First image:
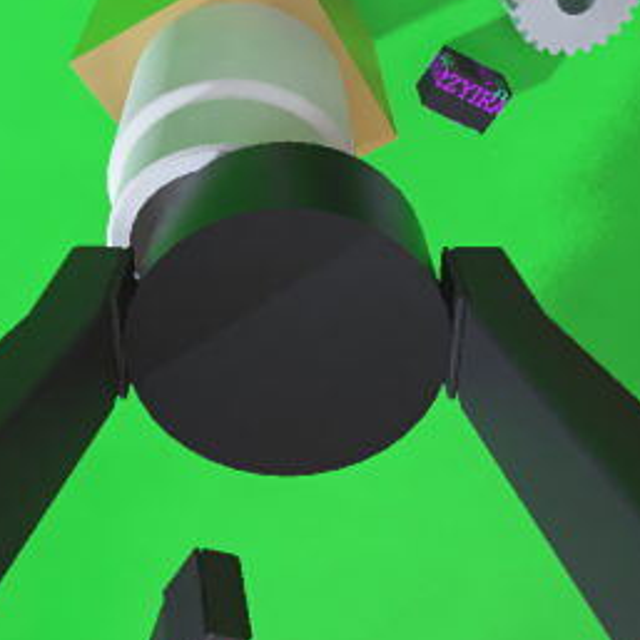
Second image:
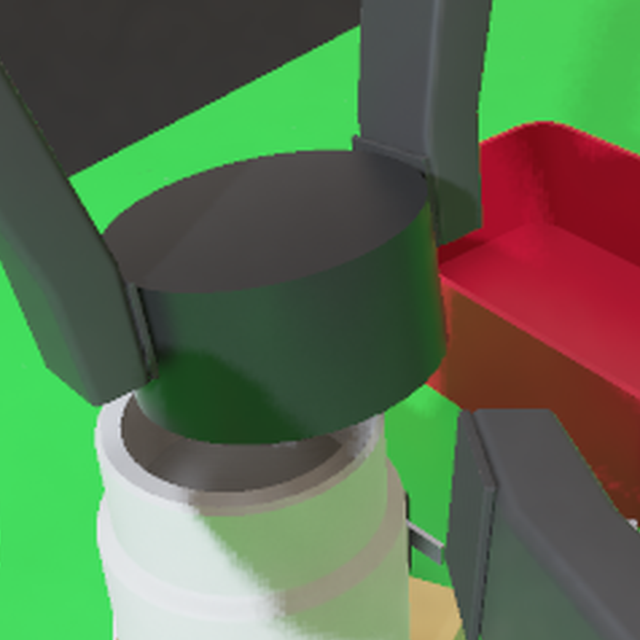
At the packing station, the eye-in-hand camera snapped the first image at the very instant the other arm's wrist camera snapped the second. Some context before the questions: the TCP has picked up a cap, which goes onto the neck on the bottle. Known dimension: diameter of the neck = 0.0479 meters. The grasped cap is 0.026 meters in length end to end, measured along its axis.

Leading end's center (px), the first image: (288, 269)
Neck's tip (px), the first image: (230, 250)
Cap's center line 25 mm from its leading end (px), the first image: (287, 350)
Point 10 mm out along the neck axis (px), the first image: (228, 284)
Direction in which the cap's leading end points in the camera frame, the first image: [-0.01, -0.43, 0.90]
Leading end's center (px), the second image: (289, 356)
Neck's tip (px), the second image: (238, 412)
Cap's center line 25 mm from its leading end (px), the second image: (260, 219)
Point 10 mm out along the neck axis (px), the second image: (232, 363)
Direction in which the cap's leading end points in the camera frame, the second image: [0.20, 0.87, 0.45]
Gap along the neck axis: 6.1 mm
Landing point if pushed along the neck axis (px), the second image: (292, 385)
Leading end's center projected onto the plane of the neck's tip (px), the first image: (287, 249)

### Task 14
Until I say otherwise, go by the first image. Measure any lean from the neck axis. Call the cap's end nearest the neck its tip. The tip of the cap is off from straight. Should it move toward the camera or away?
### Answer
toward

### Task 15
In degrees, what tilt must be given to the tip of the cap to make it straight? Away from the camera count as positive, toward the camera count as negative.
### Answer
-9°

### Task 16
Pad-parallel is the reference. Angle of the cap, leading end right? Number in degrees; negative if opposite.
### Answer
0

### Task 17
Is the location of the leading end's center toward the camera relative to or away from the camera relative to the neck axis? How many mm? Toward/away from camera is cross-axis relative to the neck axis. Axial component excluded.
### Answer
Toward, 0.5 mm

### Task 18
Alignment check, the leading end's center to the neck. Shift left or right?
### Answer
Left

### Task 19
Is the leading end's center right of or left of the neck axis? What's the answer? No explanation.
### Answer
Right

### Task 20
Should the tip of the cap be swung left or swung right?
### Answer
It should be swung left.

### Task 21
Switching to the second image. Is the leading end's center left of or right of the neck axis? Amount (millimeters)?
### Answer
Right, 9.5 mm

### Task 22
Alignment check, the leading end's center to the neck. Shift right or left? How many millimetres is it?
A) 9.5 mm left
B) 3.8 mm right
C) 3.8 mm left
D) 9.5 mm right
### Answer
A
